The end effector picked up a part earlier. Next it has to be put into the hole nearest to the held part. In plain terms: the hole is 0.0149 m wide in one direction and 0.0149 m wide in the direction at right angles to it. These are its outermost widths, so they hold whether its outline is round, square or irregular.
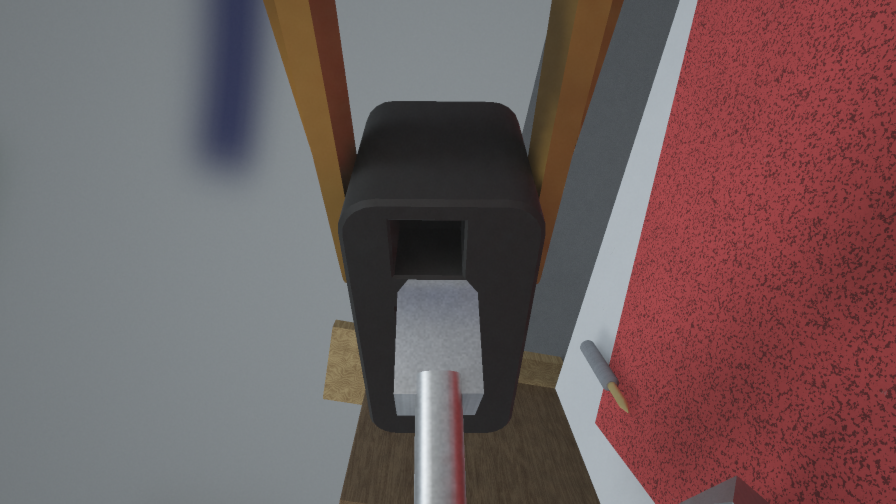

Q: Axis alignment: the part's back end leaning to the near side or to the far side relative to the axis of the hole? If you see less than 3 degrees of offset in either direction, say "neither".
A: far side
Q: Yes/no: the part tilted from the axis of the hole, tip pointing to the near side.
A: yes
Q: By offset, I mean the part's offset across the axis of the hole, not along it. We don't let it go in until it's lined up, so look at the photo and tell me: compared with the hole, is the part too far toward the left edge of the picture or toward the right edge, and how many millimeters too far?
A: Toward the right edge, 2 mm
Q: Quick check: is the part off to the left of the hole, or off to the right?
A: It's off to the right.
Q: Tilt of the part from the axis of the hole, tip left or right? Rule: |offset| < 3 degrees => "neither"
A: neither
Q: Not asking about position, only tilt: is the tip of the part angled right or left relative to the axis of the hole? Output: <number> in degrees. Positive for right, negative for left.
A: -1.8
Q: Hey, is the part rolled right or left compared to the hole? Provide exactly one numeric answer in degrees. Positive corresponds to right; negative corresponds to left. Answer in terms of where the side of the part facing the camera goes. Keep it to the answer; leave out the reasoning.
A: 2.1
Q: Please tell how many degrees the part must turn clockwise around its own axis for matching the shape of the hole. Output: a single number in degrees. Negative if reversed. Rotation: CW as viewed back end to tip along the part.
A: -2.1
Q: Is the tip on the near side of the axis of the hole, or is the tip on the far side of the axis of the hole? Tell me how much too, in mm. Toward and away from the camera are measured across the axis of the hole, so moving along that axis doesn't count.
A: 2 mm to the near side
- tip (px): [436, 293]
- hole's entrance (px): [427, 250]
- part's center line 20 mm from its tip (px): [437, 404]
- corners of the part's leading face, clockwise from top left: [408, 279], [466, 280], [461, 305], [408, 305]
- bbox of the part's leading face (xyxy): [408, 279, 466, 305]
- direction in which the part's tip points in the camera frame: [-0.02, -0.85, 0.53]
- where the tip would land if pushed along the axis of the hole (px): [437, 244]
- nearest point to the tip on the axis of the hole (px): [425, 299]
